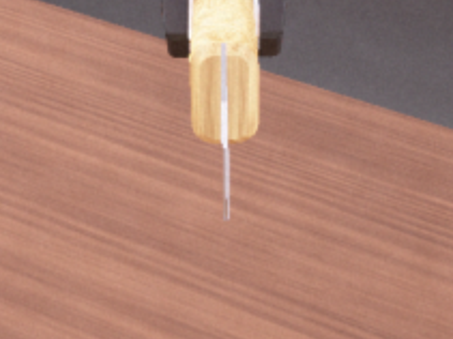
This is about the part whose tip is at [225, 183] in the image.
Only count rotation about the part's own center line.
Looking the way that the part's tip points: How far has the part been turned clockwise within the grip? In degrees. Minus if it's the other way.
0
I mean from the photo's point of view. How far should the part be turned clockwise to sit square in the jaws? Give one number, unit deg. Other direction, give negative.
0
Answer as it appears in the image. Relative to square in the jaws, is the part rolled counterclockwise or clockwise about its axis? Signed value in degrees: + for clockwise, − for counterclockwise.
0
